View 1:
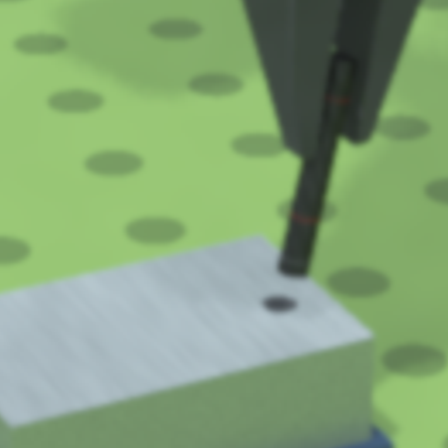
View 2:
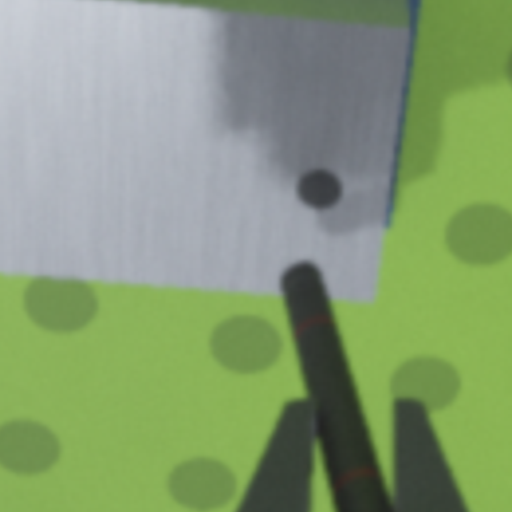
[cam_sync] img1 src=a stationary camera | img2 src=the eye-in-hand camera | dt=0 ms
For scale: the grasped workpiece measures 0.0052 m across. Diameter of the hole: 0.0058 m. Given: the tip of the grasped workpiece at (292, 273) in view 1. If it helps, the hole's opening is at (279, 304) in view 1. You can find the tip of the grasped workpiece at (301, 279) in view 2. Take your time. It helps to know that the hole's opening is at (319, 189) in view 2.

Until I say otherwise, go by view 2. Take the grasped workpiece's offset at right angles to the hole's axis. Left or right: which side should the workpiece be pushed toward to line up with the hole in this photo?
right
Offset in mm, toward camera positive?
-6.2 mm
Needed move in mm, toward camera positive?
6.2 mm
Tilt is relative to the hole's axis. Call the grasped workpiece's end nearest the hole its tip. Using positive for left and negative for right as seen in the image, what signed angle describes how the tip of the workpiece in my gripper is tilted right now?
14°
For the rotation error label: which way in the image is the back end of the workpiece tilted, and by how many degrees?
Right, 14°
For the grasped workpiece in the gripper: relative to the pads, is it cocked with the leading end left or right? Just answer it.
Left
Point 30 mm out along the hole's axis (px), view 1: (282, 133)
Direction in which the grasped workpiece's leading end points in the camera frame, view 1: [-0.21, 0.89, 0.40]
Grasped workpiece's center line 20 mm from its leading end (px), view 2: (337, 412)
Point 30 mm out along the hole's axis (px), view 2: (305, 377)
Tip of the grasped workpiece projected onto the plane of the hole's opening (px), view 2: (305, 231)
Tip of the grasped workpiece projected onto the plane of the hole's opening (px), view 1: (291, 322)
